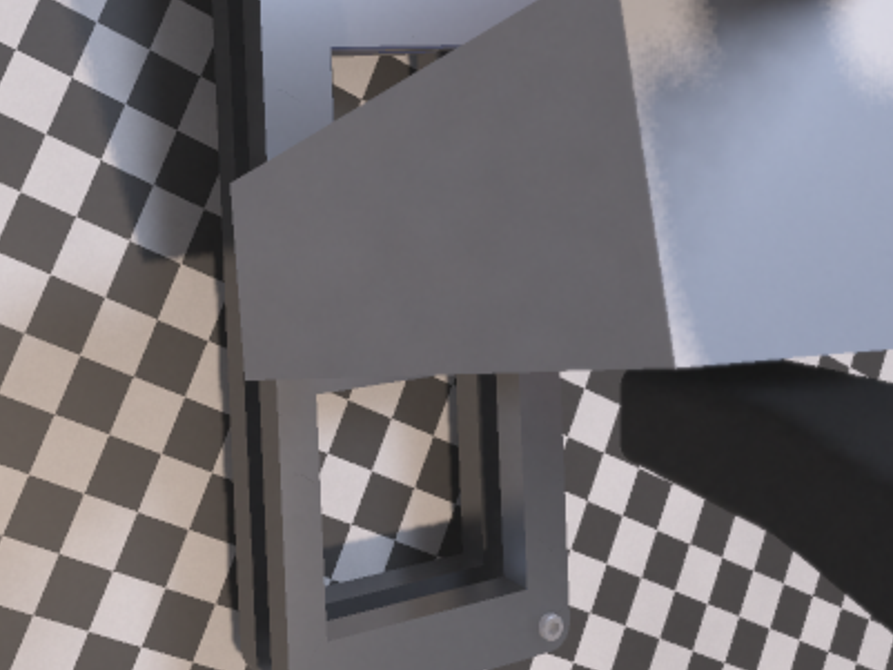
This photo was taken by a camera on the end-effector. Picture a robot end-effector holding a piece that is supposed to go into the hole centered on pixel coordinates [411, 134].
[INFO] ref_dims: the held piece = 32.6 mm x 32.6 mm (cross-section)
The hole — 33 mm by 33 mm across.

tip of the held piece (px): (328, 275)
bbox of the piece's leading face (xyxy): [230, 178, 425, 380]
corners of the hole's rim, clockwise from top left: (333, 50), (479, 47), (485, 213), (340, 227)
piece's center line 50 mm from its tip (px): (472, 238)
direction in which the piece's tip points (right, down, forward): [-0.28, 0.21, 0.94]
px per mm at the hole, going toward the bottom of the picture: 5.2
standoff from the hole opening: 1.59 cm
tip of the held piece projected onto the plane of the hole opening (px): (286, 265)

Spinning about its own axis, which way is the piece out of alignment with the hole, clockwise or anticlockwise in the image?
It's out clockwise.

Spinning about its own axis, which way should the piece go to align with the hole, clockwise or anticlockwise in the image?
It should go anticlockwise.

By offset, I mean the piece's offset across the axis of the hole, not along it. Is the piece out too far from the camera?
No

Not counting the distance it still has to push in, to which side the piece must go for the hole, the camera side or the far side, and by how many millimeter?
To the far side, 24.3 mm.

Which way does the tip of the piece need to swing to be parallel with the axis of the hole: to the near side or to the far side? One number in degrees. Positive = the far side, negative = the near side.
-8

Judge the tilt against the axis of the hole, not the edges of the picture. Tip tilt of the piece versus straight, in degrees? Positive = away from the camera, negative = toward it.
+8°
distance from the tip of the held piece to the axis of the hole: 3.62 cm
